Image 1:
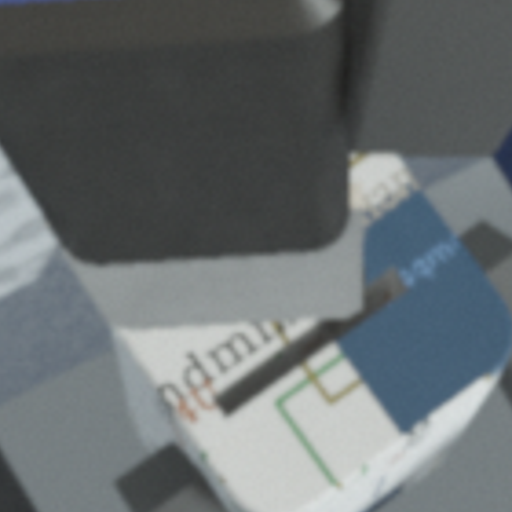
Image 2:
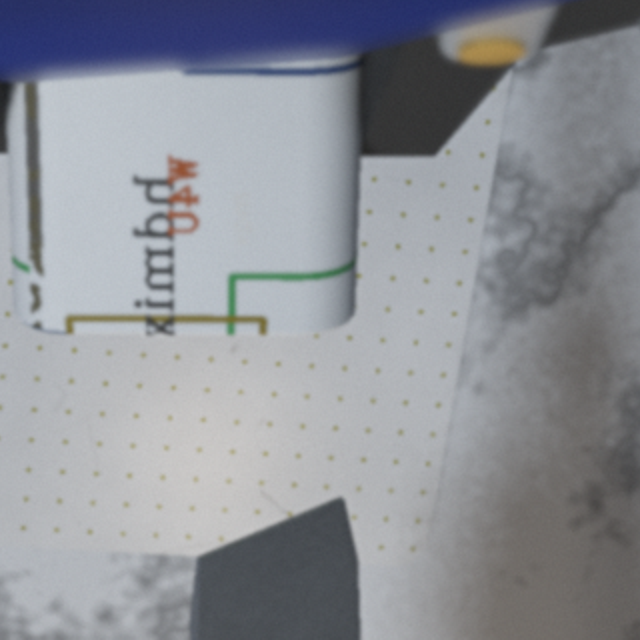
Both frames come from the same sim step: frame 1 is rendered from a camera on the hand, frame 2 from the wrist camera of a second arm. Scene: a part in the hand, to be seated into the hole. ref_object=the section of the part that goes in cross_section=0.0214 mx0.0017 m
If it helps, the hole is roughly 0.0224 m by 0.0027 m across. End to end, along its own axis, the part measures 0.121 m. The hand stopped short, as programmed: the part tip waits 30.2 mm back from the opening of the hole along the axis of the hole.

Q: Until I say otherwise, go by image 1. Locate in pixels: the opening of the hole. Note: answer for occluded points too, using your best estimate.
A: [310, 342]
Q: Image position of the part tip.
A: [238, 319]
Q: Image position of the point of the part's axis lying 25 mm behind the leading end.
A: [225, 276]
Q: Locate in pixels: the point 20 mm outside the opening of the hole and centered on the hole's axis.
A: [318, 307]
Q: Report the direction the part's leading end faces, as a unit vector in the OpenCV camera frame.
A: [0.06, 0.26, 0.96]
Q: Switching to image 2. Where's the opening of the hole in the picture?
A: [202, 278]
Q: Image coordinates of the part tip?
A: [272, 527]
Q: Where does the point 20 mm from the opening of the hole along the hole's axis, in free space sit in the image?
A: [202, 452]
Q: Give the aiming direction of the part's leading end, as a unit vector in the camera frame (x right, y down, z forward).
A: [-0.05, -0.96, -0.28]
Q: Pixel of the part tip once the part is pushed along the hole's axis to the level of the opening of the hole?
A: [277, 271]
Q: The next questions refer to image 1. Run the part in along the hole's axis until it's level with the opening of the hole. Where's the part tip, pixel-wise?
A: [235, 372]
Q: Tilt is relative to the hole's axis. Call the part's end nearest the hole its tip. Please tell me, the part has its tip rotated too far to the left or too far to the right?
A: Too far to the right.
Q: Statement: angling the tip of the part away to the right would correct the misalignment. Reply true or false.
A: false
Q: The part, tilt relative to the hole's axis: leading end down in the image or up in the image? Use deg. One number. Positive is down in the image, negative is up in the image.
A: -2
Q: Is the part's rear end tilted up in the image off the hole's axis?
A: No
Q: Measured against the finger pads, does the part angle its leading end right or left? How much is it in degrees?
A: 3° right
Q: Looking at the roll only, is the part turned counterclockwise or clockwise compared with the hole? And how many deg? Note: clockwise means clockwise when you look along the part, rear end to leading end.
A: 32° clockwise
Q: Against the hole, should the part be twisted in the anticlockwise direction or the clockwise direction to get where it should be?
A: anticlockwise
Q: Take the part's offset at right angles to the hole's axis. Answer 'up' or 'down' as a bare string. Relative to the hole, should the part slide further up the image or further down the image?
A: up
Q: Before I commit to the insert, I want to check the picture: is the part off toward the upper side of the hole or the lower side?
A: It's off toward the lower side in the picture.
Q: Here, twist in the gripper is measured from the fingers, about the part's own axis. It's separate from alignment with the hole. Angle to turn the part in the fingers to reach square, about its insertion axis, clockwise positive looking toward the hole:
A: +4°
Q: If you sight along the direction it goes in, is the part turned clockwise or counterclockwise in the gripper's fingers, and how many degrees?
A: Counterclockwise, 4 degrees
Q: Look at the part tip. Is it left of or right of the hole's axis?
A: Left
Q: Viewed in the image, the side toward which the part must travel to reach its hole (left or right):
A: Right
